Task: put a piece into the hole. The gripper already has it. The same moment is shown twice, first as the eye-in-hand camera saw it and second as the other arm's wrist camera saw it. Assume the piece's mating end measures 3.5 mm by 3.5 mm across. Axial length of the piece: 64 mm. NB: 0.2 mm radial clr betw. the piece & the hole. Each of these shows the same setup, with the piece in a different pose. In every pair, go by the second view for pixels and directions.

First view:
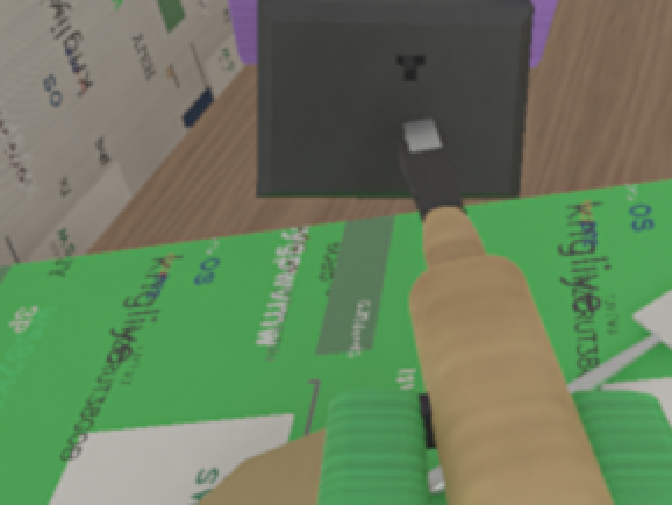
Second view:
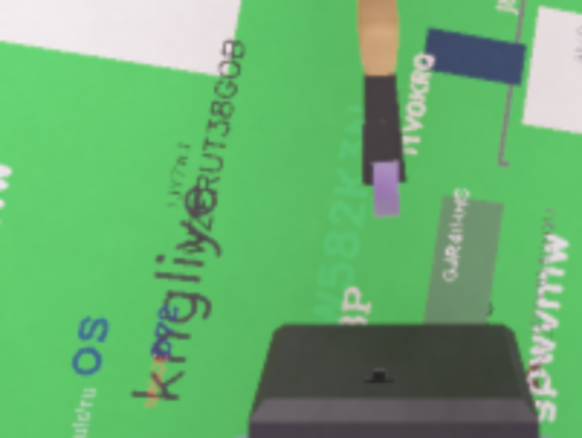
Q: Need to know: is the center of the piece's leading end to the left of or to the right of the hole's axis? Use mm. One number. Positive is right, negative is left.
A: +1

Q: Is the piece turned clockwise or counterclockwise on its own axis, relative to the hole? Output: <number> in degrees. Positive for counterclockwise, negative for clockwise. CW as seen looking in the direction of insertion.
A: +10

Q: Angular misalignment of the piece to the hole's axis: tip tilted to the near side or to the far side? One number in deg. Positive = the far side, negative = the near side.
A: 0

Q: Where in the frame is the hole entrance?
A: [379, 376]

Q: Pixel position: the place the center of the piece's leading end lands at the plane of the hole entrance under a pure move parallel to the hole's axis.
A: [385, 379]

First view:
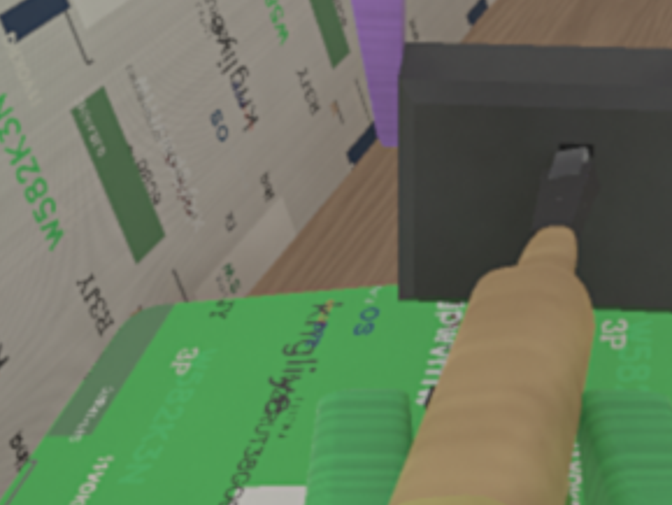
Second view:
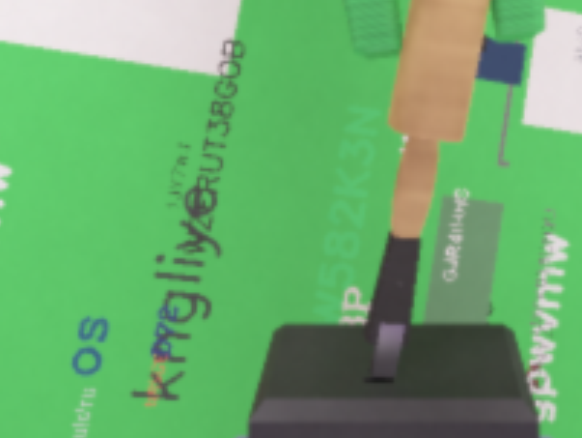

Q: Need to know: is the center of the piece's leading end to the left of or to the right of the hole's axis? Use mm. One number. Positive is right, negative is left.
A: 0

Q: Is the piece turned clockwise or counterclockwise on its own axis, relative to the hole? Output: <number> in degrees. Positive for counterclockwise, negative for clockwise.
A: +17

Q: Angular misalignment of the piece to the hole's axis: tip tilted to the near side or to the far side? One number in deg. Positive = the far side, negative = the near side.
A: +2

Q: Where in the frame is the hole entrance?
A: [379, 376]

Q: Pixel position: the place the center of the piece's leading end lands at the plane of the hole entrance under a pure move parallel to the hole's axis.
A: [379, 376]
